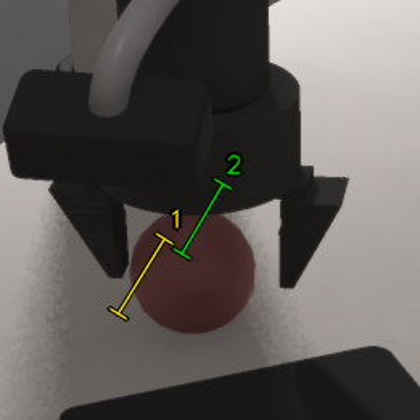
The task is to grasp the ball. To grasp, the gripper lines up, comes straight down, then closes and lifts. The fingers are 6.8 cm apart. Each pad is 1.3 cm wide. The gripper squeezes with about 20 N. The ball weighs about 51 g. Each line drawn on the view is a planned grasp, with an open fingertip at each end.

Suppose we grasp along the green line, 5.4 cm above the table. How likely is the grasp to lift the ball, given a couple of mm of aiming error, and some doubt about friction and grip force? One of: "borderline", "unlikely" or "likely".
unlikely
